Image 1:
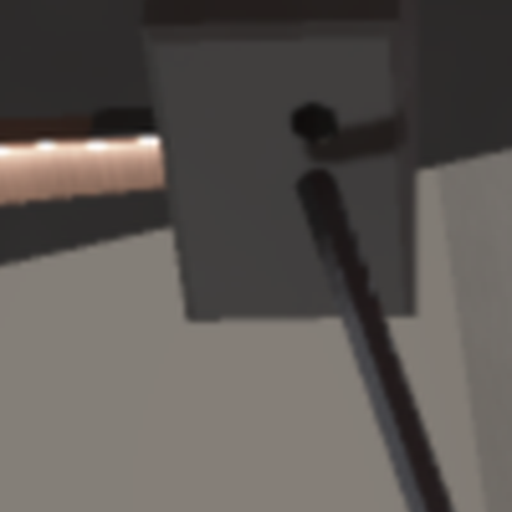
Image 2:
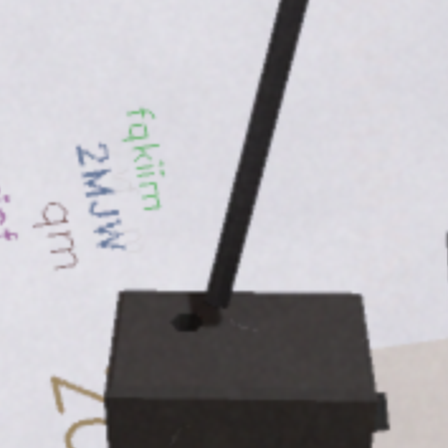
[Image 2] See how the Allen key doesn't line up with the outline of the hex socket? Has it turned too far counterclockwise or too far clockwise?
counterclockwise

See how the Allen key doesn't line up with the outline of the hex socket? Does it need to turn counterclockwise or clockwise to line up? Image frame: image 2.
clockwise

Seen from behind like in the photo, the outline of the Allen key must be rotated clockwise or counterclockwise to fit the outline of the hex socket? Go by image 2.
clockwise

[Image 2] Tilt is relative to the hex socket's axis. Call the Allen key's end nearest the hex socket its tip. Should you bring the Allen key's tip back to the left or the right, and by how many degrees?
The right, 13°

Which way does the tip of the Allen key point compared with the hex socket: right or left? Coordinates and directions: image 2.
Left

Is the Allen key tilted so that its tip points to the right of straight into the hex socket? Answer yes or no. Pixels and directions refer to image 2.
no

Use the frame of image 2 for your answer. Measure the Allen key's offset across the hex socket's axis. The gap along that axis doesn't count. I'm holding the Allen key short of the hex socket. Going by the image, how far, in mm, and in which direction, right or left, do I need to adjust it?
3.5 mm, left

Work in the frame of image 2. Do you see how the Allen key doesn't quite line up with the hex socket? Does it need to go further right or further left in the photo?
It needs to go further left.

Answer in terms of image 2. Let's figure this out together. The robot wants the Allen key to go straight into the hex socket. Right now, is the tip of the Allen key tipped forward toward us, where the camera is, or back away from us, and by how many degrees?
Forward toward us, 16 degrees.
